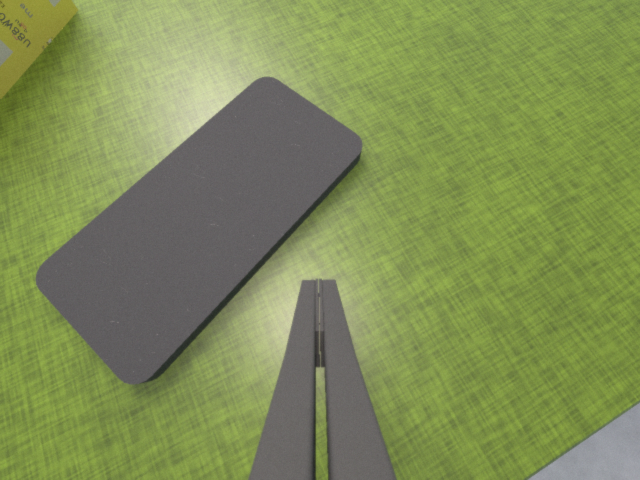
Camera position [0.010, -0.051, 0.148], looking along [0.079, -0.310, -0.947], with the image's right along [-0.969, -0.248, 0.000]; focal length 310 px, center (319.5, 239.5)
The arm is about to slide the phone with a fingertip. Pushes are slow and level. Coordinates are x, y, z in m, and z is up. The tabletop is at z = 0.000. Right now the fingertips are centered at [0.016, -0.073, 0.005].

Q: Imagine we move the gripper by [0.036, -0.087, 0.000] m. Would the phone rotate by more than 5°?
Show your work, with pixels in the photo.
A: The push goes from [318, 292] to [295, 124].
In the photo, it goes mostly up.
The center of mass is at [214, 208].
The push's line passes right of the center of mass.
Pushing up, right of the center of mass, turns it counterclockwise.
Answer: Yes.

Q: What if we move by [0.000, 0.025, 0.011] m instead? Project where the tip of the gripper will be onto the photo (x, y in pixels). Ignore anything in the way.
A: [303, 348]

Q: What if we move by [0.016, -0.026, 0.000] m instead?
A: [300, 232]
